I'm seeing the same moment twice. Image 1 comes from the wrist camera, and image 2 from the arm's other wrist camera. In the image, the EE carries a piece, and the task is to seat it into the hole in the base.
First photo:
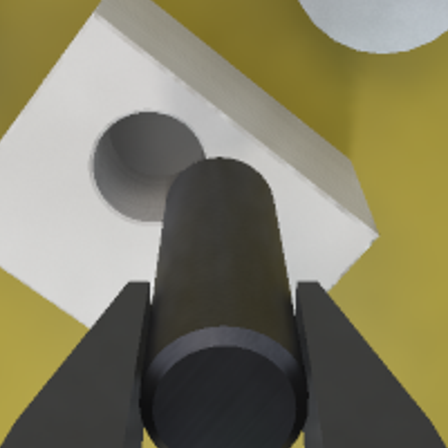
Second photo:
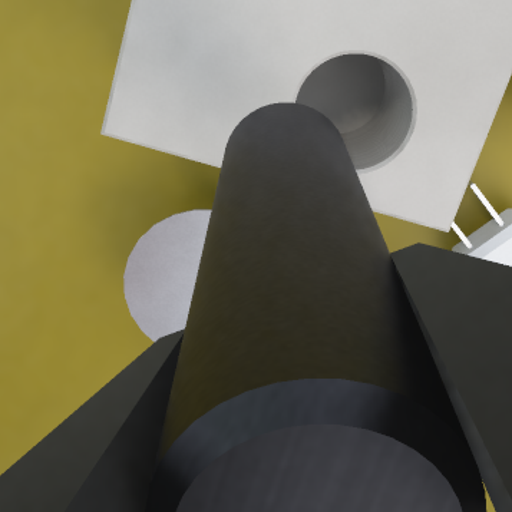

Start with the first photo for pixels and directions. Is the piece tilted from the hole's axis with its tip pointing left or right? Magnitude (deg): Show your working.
Tip at (219, 208)
50 mm back along its center line: (221, 295)
If it were straight, that would be at (219, 300)
The difference has a component of 2.0 px right
At about 5.65 px/mm, that's 2.0 / 5.65 = 0.4 mm
Its rear end leans asin(0.4 / 50) = 0° that way
Answer: 0°
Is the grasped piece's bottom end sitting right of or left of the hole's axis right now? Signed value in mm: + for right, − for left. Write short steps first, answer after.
Tip at (219, 208), hole at (149, 169)
Gap along the axis ≈ 23.1 mm
Pushed straight in, it lands at (220, 176)
Its miss has a component of 70.9 px right
Scale that way ≈ 4.17 px/mm
Offset = 70.9 / 4.17 = 17.0 mm
Answer: 17.0
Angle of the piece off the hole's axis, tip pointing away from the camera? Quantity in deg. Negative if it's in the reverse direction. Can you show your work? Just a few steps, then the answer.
Tip at (219, 208)
50 mm back along its center line: (221, 295)
If it were straight, that would be at (219, 300)
The difference has a component of 5.3 px closer to the camera
At about 5.17 px/mm, that's 5.3 / 5.17 = 1.0 mm
Its rear end leans asin(1.0 / 50) = 1° that way, so its tip points farther from the camera
Answer: 1
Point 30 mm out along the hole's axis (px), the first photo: (140, 210)
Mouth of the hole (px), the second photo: (353, 114)
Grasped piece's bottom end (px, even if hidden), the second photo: (285, 160)
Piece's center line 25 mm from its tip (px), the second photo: (289, 204)
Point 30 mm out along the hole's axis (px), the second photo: (373, 146)
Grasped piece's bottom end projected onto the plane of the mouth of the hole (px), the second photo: (282, 133)
